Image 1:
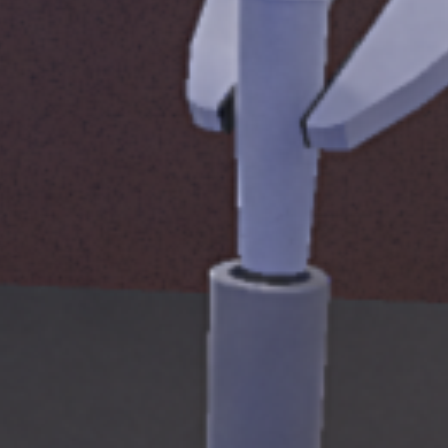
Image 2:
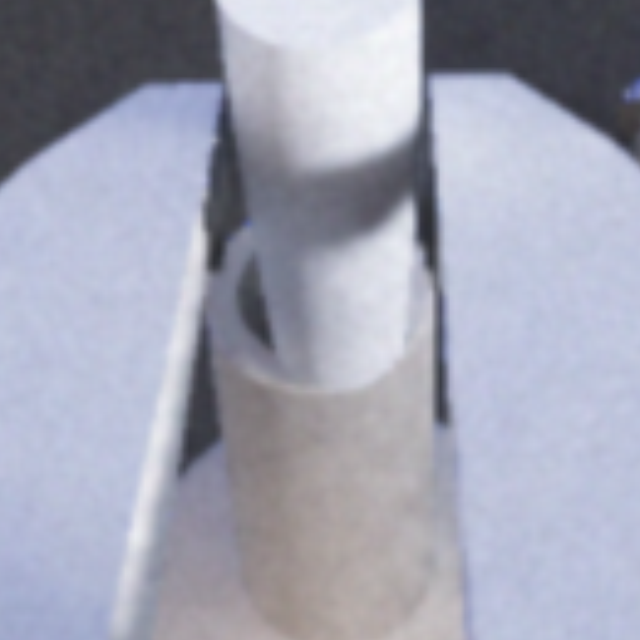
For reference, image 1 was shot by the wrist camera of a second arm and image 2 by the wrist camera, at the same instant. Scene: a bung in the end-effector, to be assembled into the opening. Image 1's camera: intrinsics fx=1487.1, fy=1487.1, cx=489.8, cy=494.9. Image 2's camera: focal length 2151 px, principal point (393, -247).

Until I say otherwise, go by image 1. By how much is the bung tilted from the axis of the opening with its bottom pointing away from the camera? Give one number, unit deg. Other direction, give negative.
0
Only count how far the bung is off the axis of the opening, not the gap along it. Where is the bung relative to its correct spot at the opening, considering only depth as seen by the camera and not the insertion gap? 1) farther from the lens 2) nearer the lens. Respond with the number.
1
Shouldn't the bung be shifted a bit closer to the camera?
Yes
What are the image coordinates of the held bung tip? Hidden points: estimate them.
(273, 265)
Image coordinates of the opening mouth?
(270, 273)
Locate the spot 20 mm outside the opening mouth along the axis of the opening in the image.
(275, 148)
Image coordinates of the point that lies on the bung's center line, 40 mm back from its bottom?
(282, 9)
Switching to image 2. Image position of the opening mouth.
(318, 290)
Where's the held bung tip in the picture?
(339, 332)
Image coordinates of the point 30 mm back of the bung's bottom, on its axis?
(324, 92)
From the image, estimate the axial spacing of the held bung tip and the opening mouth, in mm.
0 mm
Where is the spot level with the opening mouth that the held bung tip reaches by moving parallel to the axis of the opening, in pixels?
(339, 334)
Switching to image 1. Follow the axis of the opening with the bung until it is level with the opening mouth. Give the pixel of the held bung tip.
(273, 266)
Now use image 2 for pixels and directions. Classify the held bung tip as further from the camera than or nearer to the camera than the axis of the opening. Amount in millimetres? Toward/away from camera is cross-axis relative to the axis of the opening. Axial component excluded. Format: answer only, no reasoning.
Nearer, 4 mm
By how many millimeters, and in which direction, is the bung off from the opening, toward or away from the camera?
4 mm toward the camera
